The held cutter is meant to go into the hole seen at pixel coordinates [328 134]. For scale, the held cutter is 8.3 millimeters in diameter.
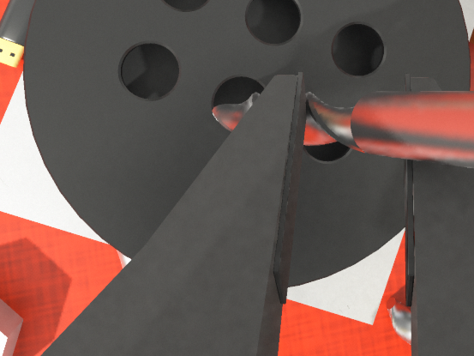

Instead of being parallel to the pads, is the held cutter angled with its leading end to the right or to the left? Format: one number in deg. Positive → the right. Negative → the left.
-34

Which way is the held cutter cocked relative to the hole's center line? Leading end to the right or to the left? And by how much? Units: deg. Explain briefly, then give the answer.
Leading end at (232, 113)
50 mm back along its center line: (371, 122)
If it were straight, that would be at (242, 122)
The difference has a component of 132.5 px to the right
At about 7.78 px/mm, that's 132.5 / 7.78 = 17.0 mm
Its rear end leans asin(17.0 / 50) = 20° that way, so its leading end points to the left
Final answer: left, 20°

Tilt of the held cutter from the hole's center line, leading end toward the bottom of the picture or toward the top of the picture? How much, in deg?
0°

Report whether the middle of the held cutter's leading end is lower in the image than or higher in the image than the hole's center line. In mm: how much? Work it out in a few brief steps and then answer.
Leading end at (232, 113), hole at (328, 134)
Gap along the axis ≈ 5.0 mm
Pushed straight in, it lands at (231, 113)
Its miss has a component of 22.5 px toward the top of the picture
Scale that way ≈ 4.94 px/mm
Offset = 22.5 / 4.94 = 4.6 mm
Final answer: higher, 4.6 mm

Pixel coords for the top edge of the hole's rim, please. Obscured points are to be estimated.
(328, 108)

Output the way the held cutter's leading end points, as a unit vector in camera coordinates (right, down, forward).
[-0.54, 0.04, 0.84]

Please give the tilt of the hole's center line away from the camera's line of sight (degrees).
10°

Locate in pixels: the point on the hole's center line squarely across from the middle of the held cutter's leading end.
(332, 136)

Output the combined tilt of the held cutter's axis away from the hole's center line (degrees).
20°
